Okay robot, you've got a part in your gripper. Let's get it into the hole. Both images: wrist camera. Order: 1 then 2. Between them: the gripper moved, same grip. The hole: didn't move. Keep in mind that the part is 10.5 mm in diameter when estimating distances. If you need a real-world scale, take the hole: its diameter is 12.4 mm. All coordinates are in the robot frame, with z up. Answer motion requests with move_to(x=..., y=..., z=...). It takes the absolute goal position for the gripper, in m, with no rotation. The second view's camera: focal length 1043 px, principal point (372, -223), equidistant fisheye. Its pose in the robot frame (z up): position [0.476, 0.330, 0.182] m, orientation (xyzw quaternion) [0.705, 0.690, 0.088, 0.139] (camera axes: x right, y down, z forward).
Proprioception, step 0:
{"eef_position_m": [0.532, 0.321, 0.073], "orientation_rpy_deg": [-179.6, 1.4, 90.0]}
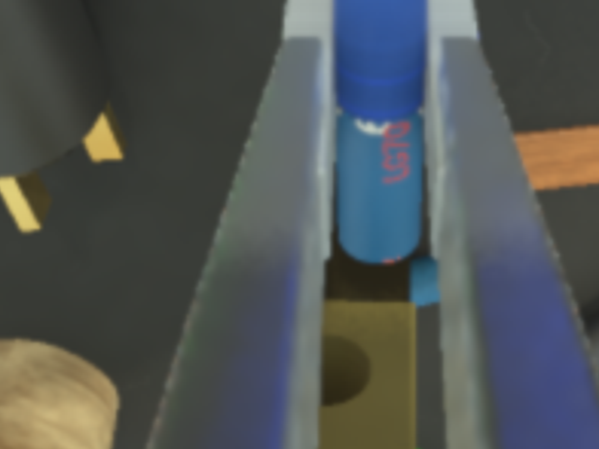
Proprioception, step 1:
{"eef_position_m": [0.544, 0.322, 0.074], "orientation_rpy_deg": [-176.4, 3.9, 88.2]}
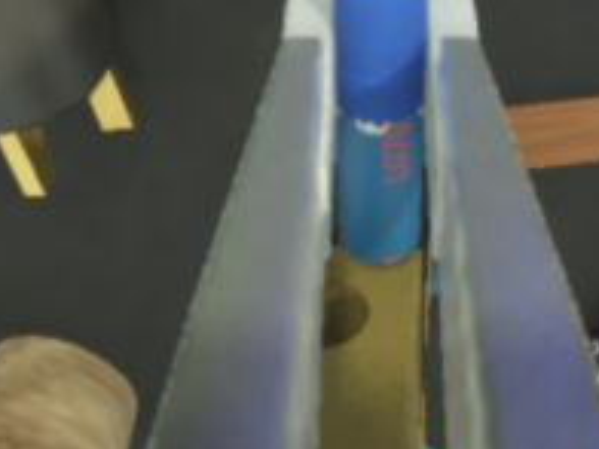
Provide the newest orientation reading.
[-176.4, 3.9, 88.2]
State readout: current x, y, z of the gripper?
[0.544, 0.322, 0.074]
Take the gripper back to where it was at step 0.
move_to(x=0.532, y=0.321, z=0.073)
